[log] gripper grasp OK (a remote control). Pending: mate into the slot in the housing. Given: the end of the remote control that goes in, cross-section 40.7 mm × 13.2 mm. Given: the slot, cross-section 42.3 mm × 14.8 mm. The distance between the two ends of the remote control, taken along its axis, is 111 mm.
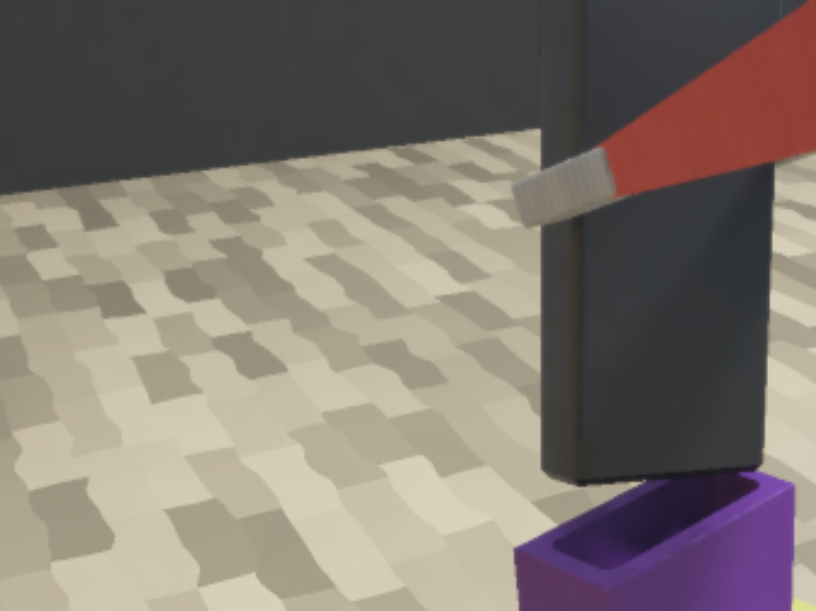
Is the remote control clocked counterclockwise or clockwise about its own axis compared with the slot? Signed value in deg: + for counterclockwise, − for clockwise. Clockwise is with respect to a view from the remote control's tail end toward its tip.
-14
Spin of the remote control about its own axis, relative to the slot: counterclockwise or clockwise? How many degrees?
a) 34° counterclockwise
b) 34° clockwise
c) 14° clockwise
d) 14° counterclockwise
c
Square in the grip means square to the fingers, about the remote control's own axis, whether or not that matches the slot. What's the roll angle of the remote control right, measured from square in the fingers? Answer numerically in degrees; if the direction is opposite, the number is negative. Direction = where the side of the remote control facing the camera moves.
-14
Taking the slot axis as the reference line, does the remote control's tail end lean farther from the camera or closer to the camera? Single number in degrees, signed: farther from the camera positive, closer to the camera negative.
16
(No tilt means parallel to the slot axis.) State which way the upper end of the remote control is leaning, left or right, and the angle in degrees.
Right, 3 degrees
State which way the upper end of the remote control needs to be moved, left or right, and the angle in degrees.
Left, 3 degrees
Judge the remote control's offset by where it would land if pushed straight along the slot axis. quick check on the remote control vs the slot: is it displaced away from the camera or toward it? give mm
away from the camera, 5 mm
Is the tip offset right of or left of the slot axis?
Left
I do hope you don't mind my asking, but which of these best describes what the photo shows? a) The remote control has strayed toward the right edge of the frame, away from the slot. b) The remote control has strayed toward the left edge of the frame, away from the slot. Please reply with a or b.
b
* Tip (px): (655, 474)
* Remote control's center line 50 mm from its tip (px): (661, 182)
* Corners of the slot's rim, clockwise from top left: (545, 545), (705, 462), (766, 484), (608, 572)
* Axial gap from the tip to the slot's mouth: 5 mm
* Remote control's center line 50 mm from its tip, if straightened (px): (646, 190)
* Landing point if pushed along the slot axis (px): (656, 500)
